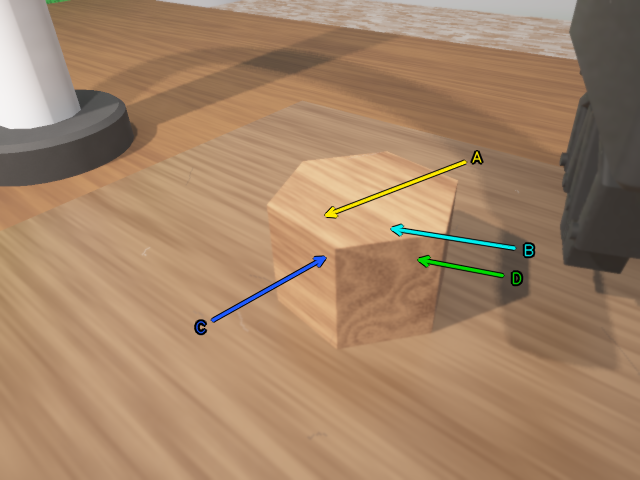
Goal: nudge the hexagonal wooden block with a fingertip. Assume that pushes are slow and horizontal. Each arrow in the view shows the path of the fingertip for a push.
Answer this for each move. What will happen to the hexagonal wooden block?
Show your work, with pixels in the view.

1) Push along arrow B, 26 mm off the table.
Center of mass: (363, 242)
Path: (514, 248) to (393, 228)
The line of the push goes through the center of mass.
That leaves almost no lever to turn it.
Answer: It slides along with almost no turn.
